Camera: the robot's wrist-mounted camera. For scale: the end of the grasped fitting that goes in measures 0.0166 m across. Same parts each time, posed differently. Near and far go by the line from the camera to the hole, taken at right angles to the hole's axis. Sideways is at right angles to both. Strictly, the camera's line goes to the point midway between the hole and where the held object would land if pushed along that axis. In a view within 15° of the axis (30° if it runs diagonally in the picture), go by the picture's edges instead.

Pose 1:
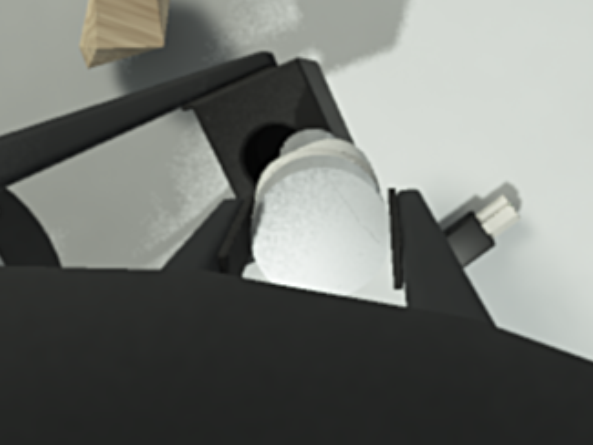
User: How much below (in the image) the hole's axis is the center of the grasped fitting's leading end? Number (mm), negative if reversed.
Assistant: -0.3

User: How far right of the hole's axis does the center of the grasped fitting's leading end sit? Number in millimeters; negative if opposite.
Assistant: +10.3

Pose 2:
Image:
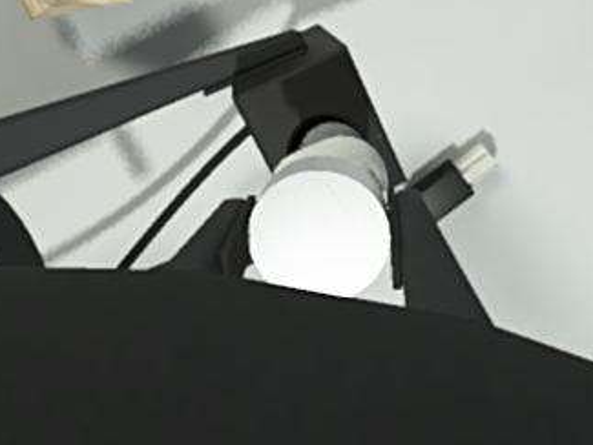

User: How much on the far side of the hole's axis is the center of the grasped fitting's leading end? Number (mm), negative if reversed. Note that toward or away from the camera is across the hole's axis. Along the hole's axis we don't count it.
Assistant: +1.0

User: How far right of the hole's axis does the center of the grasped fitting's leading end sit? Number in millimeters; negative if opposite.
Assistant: +1.5

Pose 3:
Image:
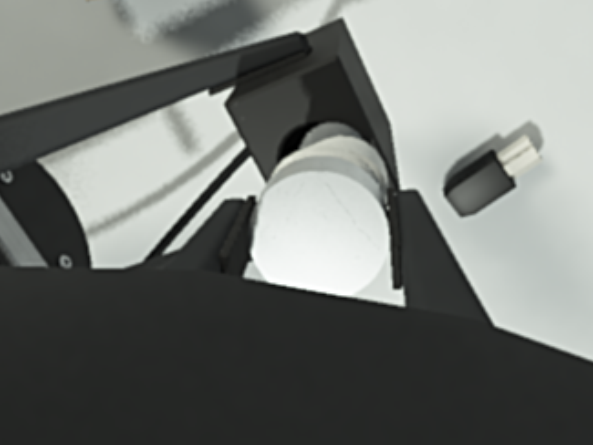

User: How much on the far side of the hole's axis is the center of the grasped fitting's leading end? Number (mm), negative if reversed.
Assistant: -2.2

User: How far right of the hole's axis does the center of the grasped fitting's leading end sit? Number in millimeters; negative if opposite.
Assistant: +4.2

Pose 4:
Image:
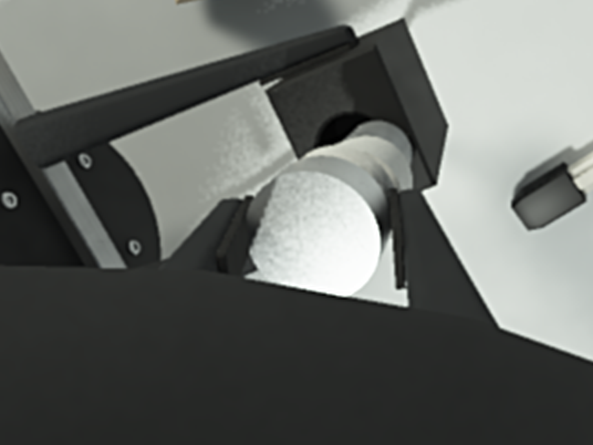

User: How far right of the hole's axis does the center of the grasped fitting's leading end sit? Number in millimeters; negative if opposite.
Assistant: +6.4

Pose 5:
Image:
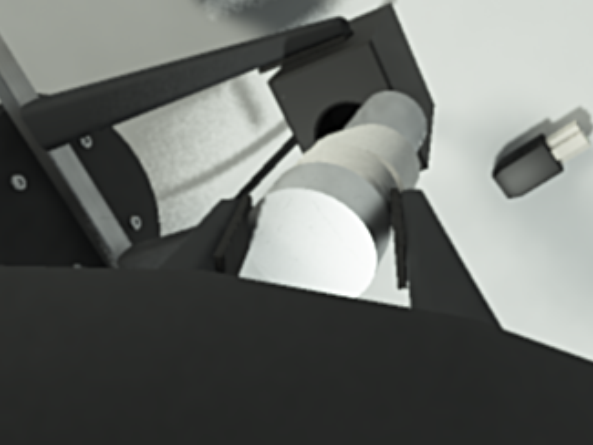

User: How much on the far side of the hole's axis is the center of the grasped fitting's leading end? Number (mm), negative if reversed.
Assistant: -13.4

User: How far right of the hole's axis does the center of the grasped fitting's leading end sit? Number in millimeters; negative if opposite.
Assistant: +9.4
